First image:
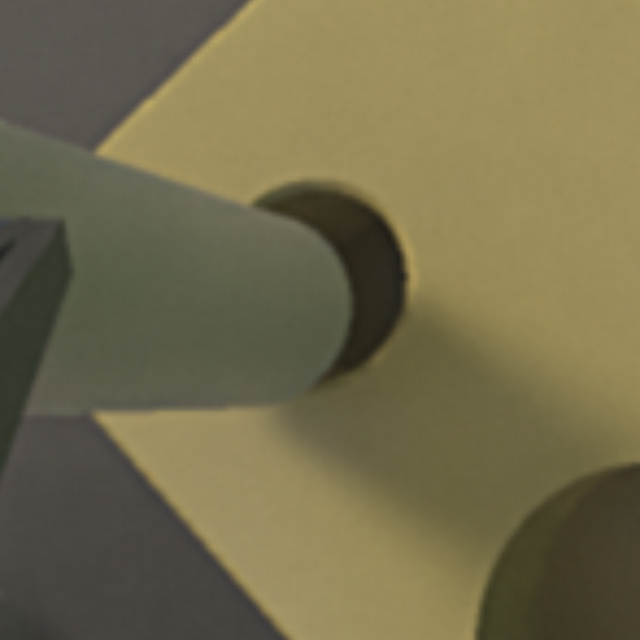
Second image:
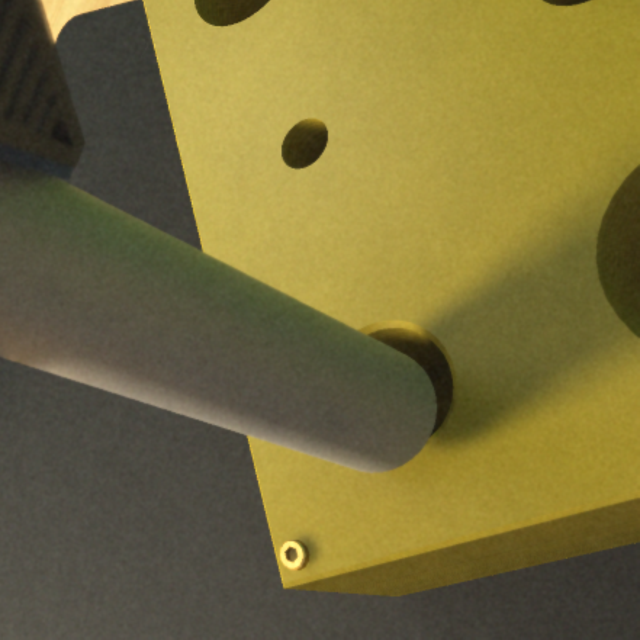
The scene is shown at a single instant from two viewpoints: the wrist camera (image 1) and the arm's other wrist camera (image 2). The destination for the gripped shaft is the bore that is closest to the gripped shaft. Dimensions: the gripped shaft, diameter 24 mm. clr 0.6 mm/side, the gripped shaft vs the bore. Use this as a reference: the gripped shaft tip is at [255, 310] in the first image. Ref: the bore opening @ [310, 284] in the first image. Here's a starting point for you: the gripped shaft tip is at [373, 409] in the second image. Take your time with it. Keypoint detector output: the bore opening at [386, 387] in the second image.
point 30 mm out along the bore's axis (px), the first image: [216, 266]
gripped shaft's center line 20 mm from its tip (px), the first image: [196, 301]
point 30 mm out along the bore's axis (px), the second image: [297, 357]
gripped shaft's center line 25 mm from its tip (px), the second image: [300, 379]
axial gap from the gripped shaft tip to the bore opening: 7.2 mm
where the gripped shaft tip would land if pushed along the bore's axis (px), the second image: [392, 415]
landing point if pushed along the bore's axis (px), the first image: [276, 313]
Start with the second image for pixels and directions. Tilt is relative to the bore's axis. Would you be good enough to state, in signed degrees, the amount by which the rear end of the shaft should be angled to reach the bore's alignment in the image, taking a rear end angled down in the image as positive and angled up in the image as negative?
+3°
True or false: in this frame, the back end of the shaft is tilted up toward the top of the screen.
True
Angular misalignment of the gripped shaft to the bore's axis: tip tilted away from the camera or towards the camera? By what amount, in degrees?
1° away
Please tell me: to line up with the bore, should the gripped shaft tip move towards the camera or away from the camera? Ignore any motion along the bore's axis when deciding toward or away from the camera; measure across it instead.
away
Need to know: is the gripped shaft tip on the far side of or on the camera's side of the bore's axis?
camera's side
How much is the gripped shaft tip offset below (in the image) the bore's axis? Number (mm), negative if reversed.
4.7
